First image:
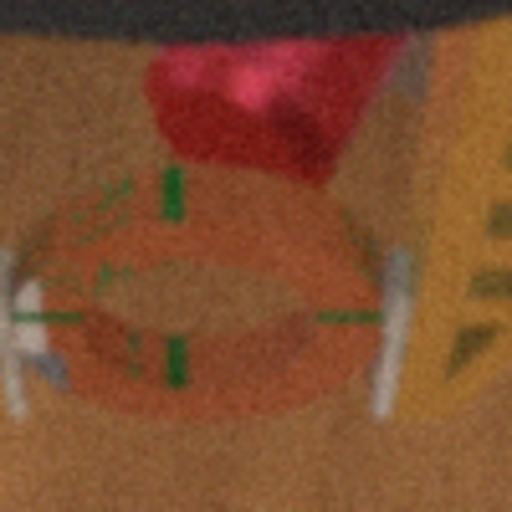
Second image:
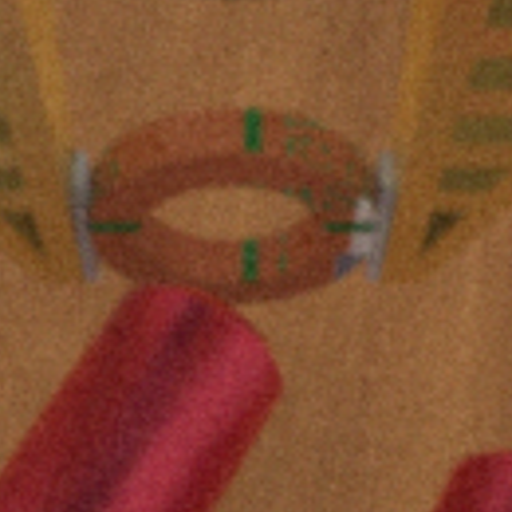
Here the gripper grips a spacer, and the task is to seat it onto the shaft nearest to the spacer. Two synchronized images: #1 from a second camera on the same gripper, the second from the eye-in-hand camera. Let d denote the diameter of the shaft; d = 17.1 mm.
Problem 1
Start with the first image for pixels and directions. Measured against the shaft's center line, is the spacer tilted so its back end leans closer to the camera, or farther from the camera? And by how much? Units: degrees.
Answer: 13° closer

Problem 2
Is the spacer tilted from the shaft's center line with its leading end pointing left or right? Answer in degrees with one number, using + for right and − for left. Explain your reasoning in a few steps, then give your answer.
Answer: Leading end at [199, 274]
10 mm back along its center line: [199, 386]
If it were straight, that would be at [135, 377]
The difference has a component of 58.3 px right
At about 13.48 px/mm, that's 58.3 / 13.48 = 4.3 mm
Its back end leans asin(4.3 / 10) = 25° that way, so its leading end points left
So: -25
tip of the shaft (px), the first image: [224, 145]
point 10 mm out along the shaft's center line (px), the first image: [164, 240]
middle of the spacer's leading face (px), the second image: [232, 237]
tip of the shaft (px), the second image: [210, 333]
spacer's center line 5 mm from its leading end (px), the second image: [232, 194]
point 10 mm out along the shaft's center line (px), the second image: [260, 254]
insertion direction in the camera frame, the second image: [-0.47, 0.72, -0.51]
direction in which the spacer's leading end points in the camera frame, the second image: [0.00, 0.86, -0.51]
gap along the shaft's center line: 11.0 mm
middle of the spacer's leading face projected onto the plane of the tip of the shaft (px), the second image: [175, 321]
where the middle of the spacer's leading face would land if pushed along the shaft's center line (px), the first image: [265, 168]

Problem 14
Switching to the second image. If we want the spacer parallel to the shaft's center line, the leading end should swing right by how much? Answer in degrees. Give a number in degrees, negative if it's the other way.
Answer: -28

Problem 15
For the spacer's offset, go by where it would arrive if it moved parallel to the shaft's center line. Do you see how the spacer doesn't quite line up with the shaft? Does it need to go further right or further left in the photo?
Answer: It needs to go further right.

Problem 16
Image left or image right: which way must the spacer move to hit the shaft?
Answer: Image right
